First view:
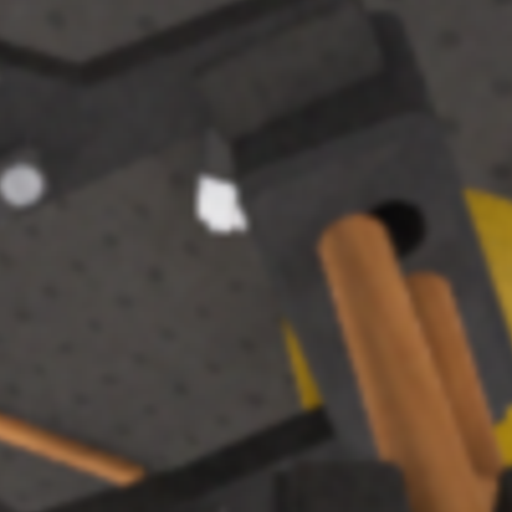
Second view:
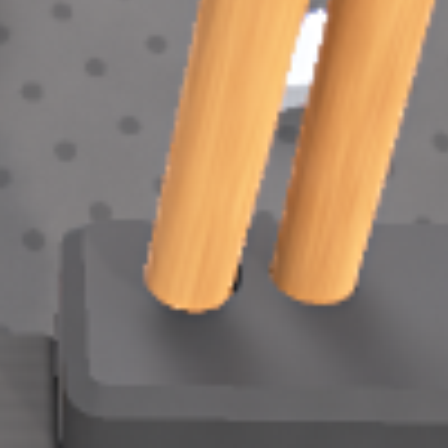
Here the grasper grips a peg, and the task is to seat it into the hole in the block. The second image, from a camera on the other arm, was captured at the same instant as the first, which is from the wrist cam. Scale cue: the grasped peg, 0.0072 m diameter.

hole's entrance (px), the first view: [392, 230]
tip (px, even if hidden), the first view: [352, 242]
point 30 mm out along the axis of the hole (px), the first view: [434, 383]
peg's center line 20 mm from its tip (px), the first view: [387, 348]
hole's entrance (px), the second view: [199, 272]
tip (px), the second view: [186, 286]
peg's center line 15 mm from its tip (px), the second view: [222, 136]
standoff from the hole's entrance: 0.002 m
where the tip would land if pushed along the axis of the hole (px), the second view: [183, 307]
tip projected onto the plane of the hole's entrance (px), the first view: [350, 231]

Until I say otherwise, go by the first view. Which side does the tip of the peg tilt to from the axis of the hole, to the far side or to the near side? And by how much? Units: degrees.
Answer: near side, 4 deg

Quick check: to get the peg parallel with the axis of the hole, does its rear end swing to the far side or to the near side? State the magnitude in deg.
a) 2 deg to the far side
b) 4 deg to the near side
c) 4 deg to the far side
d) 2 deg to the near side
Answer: b

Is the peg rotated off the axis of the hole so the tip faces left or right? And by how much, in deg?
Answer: left, 3 deg

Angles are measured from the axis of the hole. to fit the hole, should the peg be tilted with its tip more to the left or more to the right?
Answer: right
